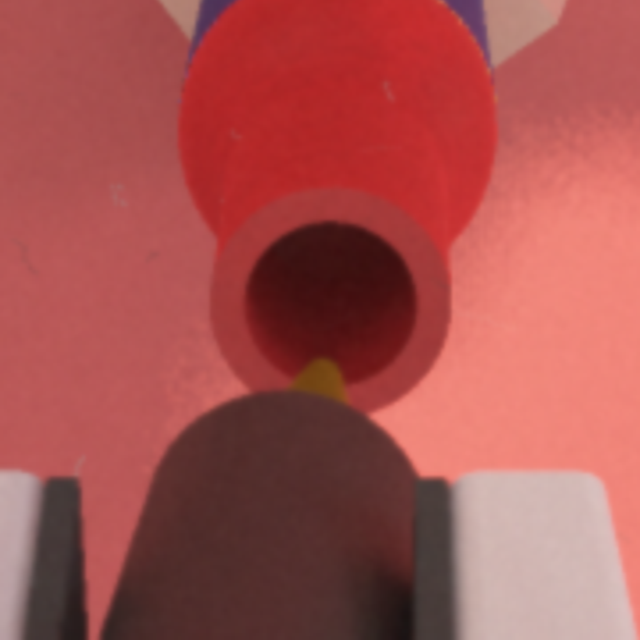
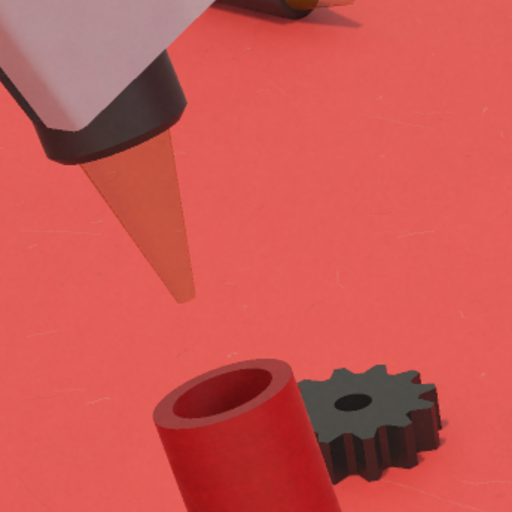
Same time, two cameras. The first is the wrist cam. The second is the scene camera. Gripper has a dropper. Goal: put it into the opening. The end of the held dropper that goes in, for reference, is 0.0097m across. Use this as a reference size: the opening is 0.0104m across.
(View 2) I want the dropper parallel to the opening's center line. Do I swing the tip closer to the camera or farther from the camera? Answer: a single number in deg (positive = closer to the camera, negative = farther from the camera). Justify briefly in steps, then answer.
If it were straight, the dropper would be seen about 71° from end-on
It's seen about 75° from end-on
Its back end leans 75 - 71 = 4° farther from the camera, so its tip points closer to the camera
Answer: -4
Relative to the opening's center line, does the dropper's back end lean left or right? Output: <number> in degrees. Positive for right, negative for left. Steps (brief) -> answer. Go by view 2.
Tip at (186, 299)
20 mm back along its center line: (110, 113)
If it were straight, that would be at (119, 113)
The difference has a component of 8.1 px left
At about 10.53 px/mm, that's 8.1 / 10.53 = 0.8 mm
Its back end leans asin(0.8 / 20) = 2° that way, so its tip points right
Answer: -2
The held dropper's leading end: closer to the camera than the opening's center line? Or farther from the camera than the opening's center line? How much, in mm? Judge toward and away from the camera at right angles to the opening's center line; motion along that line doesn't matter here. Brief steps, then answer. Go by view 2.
View 2: tip at (186, 299), opening at (222, 393)
View 1: tip at (322, 376), opening at (330, 304)
Let g be the gap along the axis, d the offset away from view 2's camera, and s the offset to the right in view 2
s ≈ -0.2 mm
In view 2 it looks 9.8 mm out along the axis: 0.94 g + 0.35 d = 9.8
In view 1 it looks -0.3 mm across the axis (right is positive): -0.92 d + 0.4 s = -0.3
Solving: g = 10.3 mm, d = 0.2 mm
Answer: Farther, 0.2 mm
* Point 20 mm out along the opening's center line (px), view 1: (325, 449)
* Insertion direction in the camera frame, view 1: [0.00, -0.13, 0.99]
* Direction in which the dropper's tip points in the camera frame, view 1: [0.08, -0.14, 0.99]
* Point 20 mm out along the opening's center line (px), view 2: (156, 211)
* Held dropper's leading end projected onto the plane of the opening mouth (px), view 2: (220, 392)
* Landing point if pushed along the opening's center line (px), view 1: (325, 304)
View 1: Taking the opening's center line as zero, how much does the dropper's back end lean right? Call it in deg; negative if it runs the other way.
-4
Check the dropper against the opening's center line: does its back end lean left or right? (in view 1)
Left
